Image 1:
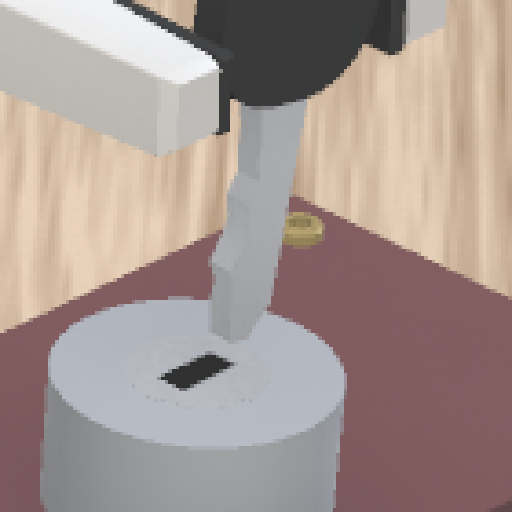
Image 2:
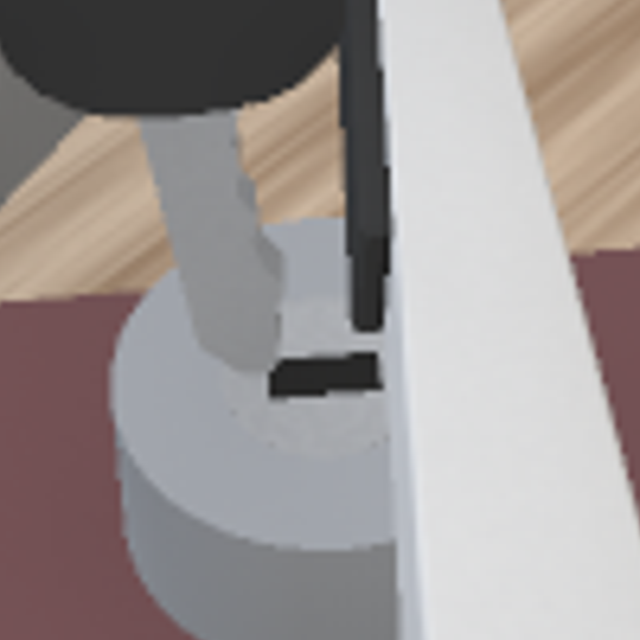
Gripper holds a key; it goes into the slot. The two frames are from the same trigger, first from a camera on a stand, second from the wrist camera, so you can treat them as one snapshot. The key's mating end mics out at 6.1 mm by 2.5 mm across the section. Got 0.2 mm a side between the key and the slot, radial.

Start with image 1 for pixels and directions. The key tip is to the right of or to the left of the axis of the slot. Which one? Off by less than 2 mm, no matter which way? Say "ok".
Right
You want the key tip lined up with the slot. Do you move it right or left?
Left
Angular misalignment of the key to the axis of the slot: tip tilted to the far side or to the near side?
Near side
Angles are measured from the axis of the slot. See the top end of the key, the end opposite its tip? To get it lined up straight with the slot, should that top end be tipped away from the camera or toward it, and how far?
Toward the camera, 5 degrees.
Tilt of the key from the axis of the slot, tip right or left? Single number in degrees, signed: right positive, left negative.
-5
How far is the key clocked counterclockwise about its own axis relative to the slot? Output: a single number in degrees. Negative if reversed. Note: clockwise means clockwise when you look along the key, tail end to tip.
-4
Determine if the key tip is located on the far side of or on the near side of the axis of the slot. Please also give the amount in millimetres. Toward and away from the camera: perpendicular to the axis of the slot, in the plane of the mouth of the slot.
Far side, 2.8 mm
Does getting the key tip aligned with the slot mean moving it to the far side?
No
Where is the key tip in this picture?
[228, 335]
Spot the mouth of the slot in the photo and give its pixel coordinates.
[196, 371]
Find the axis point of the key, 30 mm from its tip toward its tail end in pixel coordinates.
[287, 8]
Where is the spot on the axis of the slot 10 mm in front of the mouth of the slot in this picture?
[205, 268]
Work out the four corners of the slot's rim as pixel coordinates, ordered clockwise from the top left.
[156, 377], [209, 352], [236, 365], [183, 391]
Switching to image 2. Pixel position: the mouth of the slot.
[324, 375]
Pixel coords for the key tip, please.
[259, 356]
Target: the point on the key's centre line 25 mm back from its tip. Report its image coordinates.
[183, 52]
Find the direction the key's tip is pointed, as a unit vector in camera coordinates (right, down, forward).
[0.17, 0.69, 0.71]
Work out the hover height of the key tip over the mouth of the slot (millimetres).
2.2 mm
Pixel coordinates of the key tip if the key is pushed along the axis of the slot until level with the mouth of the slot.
[260, 380]
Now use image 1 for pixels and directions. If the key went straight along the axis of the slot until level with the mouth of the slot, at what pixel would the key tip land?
[226, 357]
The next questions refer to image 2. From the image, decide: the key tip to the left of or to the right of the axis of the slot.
Left
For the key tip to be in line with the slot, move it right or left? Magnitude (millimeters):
Right, 3.7 mm
